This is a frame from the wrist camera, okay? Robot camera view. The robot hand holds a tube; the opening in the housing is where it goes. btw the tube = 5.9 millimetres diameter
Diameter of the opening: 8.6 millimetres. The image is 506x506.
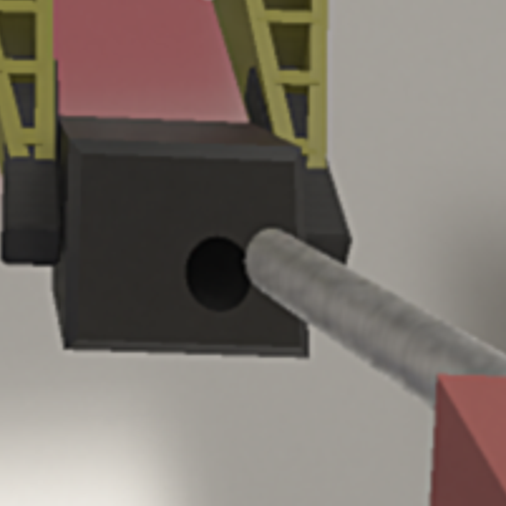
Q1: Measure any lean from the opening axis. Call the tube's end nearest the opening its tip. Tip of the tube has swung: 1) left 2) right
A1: 1
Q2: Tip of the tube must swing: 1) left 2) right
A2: 2
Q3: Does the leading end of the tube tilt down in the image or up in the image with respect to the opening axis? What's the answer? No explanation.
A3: Up
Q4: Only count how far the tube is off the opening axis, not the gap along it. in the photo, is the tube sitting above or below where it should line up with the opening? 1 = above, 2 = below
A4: 1
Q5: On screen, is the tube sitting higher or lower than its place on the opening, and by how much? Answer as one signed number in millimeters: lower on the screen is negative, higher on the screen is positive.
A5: +7.3 mm
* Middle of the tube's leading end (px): [272, 260]
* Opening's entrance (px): [218, 273]
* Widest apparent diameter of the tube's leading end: 64 px
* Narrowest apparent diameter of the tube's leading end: 53 px
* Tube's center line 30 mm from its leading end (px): [443, 367]
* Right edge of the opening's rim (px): [252, 273]
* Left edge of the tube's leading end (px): [246, 262]
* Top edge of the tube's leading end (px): [271, 229]
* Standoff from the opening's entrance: 27.8 mm
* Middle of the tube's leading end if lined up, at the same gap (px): [274, 341]
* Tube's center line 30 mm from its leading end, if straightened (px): [374, 354]
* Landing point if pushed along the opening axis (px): [217, 209]
